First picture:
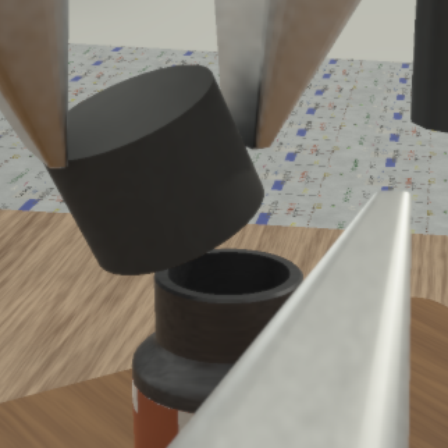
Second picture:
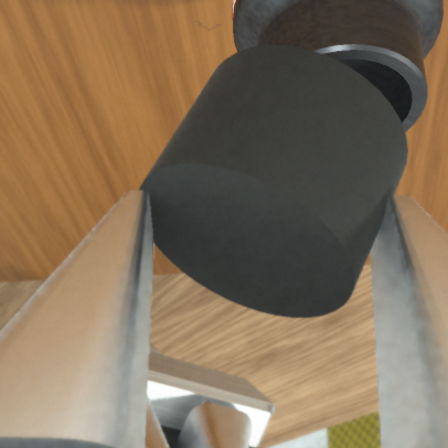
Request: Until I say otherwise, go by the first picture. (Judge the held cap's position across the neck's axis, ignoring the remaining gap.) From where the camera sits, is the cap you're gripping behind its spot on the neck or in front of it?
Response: Behind

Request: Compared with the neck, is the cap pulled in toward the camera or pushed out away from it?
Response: Pushed out

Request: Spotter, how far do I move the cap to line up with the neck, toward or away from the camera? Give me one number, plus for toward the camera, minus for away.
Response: +1.8 mm

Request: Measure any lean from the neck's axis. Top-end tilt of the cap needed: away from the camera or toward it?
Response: The top end needs tilting 7.4° away from the camera.

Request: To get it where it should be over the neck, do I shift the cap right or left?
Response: right

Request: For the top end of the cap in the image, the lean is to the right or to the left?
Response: left

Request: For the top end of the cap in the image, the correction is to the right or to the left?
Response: right
